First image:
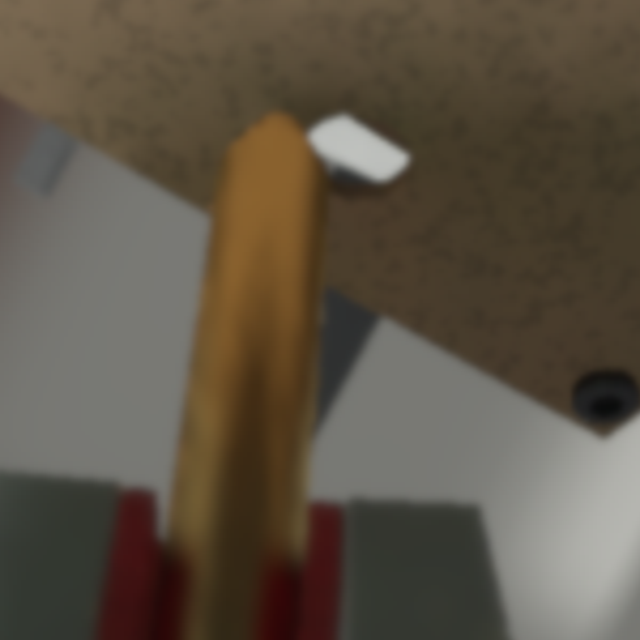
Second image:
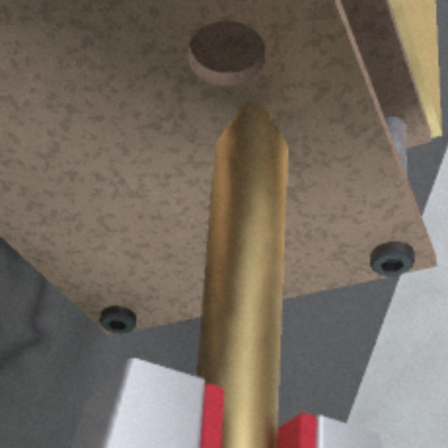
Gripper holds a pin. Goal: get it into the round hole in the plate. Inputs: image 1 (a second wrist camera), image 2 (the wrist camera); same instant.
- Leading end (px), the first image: (278, 133)
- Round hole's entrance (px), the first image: (356, 158)
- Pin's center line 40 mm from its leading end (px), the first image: (234, 551)
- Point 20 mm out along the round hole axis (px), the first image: (348, 336)
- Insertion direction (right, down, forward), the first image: [0.06, -0.59, 0.81]
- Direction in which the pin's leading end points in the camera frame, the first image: [0.06, -0.59, 0.81]
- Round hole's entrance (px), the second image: (226, 54)
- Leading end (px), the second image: (252, 118)
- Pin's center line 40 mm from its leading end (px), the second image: (235, 417)
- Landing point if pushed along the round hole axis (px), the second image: (253, 101)
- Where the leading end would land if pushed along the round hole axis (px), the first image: (280, 113)

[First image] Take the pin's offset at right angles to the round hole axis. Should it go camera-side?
No.

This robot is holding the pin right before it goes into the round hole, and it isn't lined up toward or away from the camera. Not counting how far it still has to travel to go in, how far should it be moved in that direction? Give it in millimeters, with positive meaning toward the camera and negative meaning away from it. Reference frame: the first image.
-4 mm

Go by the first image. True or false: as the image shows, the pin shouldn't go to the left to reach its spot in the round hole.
True

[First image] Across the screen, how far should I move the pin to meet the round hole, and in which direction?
6 mm to the right

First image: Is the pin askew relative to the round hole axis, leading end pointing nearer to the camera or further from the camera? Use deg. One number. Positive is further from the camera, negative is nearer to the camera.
0.0

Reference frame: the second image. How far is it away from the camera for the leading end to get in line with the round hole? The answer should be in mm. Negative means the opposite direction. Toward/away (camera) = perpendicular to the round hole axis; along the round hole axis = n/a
-7
